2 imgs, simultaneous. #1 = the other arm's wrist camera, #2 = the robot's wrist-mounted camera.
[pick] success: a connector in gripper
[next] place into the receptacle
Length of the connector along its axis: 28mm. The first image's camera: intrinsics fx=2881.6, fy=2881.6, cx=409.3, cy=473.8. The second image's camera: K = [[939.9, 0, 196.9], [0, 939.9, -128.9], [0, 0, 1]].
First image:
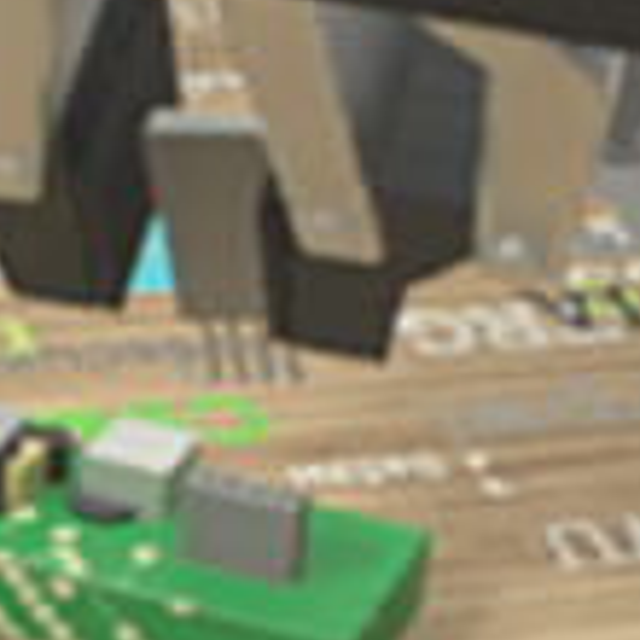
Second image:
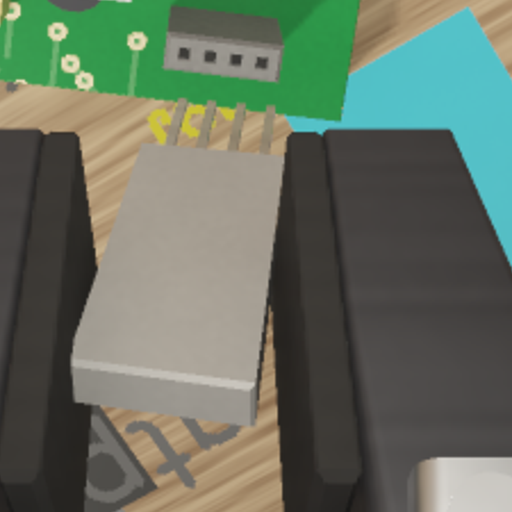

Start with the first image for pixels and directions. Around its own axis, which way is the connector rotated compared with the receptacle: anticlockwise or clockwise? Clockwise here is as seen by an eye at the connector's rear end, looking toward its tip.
anticlockwise

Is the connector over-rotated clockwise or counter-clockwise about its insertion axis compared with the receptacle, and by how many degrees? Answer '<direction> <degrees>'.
counter-clockwise 7

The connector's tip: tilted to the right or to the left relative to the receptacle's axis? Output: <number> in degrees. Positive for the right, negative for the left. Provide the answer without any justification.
12

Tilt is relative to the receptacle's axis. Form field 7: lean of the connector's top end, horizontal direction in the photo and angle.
Left, 12°

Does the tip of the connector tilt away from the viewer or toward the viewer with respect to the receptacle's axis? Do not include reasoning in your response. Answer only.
away
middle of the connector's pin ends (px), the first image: (256, 381)
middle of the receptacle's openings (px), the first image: (247, 485)
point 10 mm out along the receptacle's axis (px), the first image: (255, 391)
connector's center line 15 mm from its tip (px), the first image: (232, 247)
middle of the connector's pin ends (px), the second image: (226, 105)
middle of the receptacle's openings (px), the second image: (223, 58)
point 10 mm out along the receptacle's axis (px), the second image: (226, 100)
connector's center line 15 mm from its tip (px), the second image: (197, 232)
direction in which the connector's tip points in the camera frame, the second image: [0.17, -0.38, 0.91]
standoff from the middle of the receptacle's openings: 11 mm
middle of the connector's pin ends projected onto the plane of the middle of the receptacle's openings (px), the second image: (223, 59)
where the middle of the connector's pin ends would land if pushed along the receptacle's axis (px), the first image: (247, 485)
